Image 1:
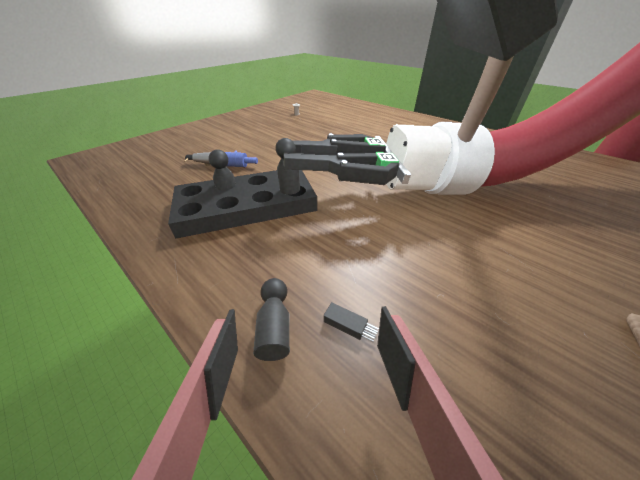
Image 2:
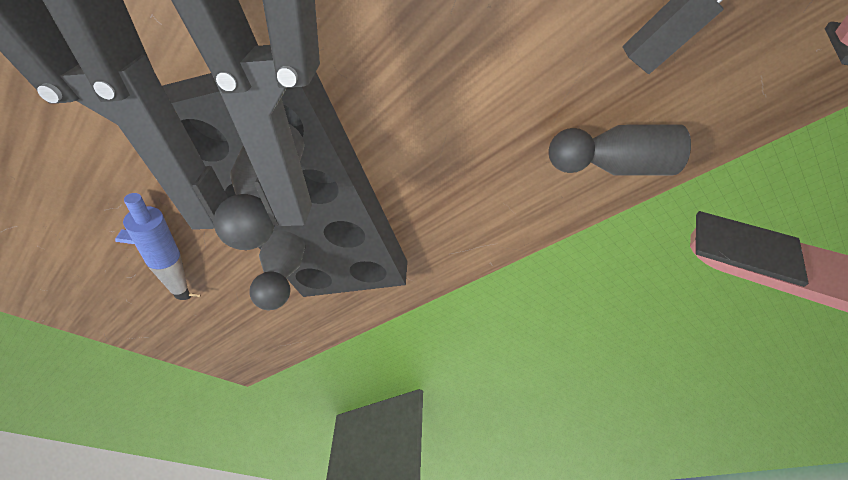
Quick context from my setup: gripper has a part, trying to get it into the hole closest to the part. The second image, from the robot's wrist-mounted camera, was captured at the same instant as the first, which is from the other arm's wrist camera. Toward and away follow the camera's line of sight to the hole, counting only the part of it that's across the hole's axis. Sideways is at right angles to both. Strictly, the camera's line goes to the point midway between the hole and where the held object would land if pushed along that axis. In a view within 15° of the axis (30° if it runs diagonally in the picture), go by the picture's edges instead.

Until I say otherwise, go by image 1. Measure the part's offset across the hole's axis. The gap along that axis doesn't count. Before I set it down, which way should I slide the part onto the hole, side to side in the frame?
Right

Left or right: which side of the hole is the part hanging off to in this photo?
left
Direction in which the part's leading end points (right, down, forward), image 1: [0.02, 0.76, 0.65]
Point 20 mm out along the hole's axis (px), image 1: (294, 172)
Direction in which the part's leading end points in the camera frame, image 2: [0.04, -0.79, 0.62]
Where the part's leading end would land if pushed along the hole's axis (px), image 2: (278, 137)
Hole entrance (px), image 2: (276, 125)
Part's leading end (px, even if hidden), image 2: (278, 139)

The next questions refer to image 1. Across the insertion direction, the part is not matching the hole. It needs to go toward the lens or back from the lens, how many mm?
Toward the lens, 0.8 mm.

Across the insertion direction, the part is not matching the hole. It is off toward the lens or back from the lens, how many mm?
Back from the lens, 0.8 mm.
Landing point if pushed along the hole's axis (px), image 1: (290, 190)
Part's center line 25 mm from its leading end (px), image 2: (260, 184)
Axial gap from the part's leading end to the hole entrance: 0.14 cm

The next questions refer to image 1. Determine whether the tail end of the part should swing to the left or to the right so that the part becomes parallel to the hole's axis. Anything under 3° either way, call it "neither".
neither
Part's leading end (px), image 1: (290, 189)
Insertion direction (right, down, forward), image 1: [0.00, 0.76, 0.65]
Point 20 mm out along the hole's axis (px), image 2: (261, 158)
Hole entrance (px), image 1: (295, 190)

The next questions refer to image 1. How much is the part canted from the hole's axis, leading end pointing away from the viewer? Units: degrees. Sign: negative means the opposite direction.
0

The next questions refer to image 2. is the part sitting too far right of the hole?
yes

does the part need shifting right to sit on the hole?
no
